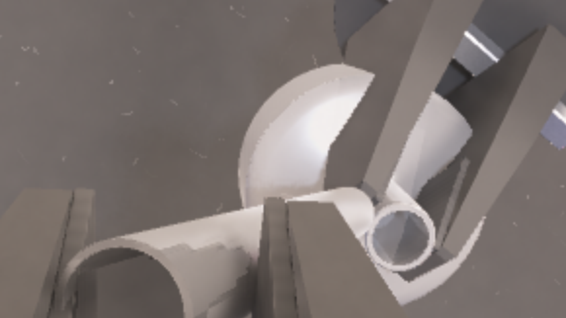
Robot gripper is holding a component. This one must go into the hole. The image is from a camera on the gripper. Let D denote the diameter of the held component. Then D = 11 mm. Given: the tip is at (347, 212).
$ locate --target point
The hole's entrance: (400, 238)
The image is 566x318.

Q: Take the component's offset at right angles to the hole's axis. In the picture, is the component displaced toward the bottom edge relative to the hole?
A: No
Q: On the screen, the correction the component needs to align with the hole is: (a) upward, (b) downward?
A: (b) downward
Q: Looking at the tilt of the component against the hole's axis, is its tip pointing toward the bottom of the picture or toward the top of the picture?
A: down
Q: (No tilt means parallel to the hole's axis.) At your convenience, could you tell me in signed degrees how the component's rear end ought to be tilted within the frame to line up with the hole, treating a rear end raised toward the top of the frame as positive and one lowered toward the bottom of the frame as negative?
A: -11°
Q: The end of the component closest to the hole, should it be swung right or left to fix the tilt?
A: It should be swung left.
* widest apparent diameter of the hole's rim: 58 px
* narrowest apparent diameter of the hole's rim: 54 px
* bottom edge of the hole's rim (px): (399, 265)
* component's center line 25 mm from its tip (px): (330, 220)
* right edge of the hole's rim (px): (429, 238)
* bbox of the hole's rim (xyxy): [372, 210, 429, 265]
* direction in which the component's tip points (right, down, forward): [0.28, -0.02, 0.96]
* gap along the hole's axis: 2 mm
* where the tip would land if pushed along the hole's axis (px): (346, 210)
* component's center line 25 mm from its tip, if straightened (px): (370, 246)
